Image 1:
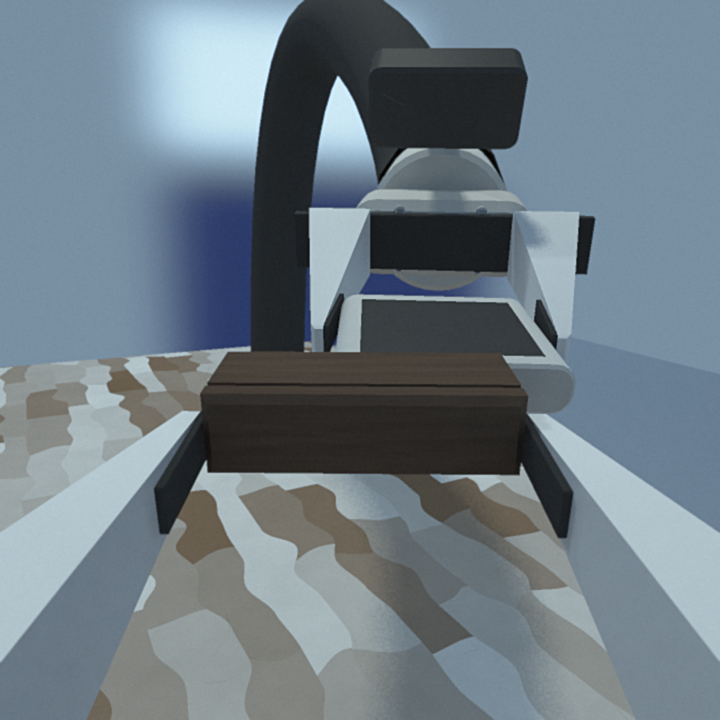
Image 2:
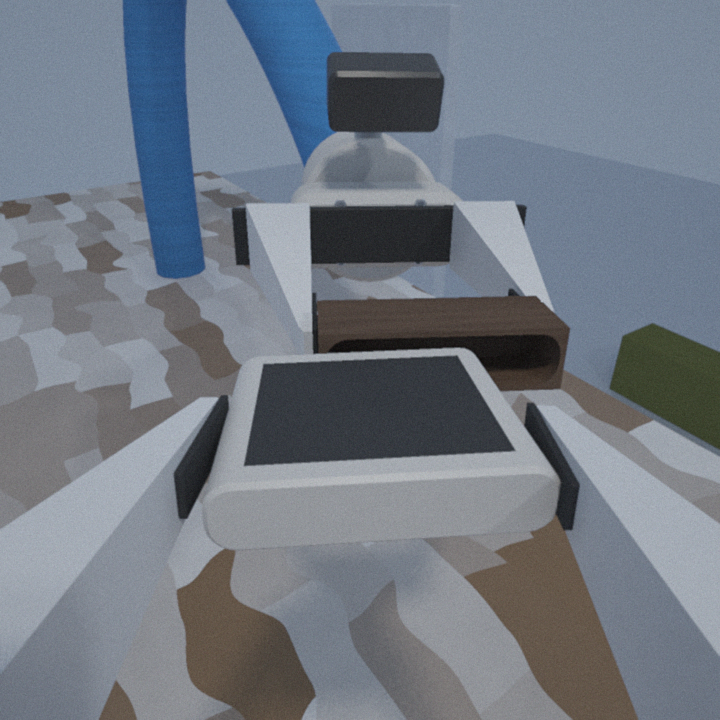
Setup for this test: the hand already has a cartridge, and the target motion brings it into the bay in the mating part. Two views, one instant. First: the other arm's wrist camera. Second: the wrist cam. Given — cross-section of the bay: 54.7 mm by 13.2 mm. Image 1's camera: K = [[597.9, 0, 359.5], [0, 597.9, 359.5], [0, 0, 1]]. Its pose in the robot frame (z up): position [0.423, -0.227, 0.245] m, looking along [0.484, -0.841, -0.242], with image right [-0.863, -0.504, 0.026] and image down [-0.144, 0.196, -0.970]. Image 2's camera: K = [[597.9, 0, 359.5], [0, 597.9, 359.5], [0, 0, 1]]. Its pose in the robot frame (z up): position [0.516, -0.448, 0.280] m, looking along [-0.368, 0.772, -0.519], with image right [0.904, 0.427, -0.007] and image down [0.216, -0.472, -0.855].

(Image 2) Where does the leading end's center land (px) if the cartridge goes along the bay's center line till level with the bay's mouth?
[359, 370]
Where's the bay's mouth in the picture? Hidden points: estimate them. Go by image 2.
[444, 363]
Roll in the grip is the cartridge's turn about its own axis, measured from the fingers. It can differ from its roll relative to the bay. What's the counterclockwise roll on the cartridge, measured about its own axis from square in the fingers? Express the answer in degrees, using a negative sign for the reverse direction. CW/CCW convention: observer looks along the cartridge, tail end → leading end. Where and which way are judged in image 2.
2
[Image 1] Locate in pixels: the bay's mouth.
[363, 387]
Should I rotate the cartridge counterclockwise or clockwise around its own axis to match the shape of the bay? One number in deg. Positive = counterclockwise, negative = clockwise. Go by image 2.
-1
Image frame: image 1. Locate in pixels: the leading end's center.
[453, 388]
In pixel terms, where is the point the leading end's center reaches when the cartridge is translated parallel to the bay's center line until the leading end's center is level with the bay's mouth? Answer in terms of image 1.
[455, 393]
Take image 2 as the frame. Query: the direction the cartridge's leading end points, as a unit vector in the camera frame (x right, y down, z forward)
[-0.08, -0.38, 0.92]
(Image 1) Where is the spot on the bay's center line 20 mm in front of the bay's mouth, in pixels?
[364, 355]
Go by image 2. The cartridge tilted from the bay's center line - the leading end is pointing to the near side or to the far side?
Far side
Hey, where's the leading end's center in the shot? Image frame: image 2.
[360, 375]
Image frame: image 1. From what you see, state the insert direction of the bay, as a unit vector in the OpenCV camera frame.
[-0.01, 0.34, -0.94]
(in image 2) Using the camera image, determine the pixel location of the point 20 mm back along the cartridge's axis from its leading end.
[367, 417]
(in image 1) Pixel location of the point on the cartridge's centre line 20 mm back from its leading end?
[443, 353]
